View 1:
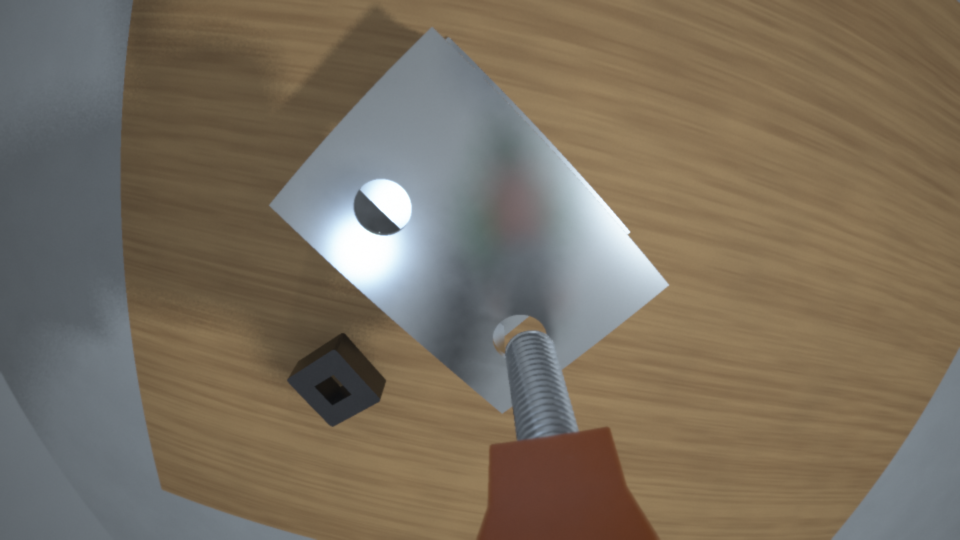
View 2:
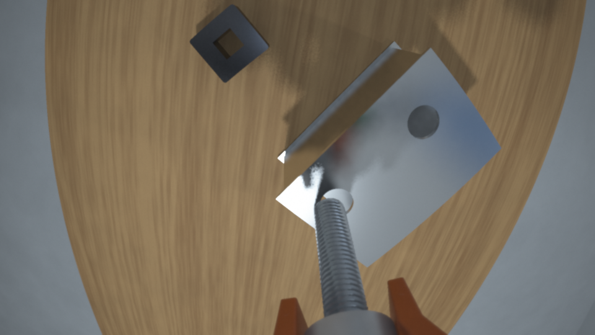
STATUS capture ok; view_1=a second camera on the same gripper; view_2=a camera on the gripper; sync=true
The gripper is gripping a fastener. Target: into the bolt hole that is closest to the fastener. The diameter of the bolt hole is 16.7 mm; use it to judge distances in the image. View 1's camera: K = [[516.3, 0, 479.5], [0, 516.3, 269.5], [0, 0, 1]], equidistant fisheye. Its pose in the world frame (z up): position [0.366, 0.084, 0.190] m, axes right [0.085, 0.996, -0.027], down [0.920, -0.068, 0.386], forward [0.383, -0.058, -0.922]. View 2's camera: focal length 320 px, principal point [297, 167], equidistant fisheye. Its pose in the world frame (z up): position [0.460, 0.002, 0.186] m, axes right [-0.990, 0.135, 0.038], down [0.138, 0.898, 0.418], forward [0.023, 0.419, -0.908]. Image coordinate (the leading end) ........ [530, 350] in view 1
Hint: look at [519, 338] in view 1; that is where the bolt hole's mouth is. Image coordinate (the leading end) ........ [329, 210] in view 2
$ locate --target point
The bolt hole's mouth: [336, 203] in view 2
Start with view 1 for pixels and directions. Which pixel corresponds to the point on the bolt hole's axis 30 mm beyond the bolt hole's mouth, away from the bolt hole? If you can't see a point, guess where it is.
[524, 397]
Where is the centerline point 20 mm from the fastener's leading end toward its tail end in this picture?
[538, 389]
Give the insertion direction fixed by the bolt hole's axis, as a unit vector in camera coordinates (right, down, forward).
[0.03, -0.39, 0.92]
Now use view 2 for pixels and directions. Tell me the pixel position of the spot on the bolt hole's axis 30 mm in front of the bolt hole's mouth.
[347, 240]
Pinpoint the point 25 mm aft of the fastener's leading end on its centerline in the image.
[334, 244]
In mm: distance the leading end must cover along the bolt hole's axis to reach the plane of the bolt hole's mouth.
0.6 mm
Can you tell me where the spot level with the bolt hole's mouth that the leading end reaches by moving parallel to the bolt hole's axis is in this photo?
[329, 209]
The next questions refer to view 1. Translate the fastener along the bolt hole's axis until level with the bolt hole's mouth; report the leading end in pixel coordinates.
[529, 349]
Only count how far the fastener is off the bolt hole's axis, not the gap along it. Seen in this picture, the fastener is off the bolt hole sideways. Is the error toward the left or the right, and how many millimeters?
Toward the right, 2.8 mm
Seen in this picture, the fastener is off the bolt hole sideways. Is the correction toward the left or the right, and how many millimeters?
Toward the left, 2.8 mm
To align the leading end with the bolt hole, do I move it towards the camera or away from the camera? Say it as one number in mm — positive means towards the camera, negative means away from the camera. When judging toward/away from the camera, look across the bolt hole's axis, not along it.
+4.3
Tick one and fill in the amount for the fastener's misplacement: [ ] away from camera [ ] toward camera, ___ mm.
Away from camera, 4.3 mm
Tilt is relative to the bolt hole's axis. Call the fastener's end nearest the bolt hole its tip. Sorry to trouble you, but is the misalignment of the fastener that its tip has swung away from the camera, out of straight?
No
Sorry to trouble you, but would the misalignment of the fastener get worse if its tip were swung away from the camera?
No
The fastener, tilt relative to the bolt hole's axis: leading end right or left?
left
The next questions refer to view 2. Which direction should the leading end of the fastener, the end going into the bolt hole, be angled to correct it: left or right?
left
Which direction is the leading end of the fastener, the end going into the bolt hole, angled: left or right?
right
